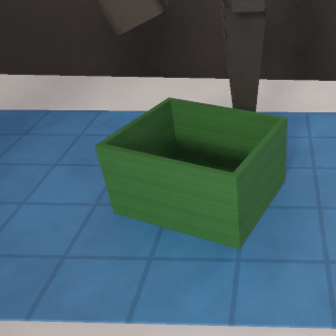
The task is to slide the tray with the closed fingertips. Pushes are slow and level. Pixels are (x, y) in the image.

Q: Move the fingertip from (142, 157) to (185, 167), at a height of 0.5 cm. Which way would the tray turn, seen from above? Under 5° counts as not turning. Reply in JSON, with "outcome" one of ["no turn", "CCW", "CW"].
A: {"outcome": "CW"}
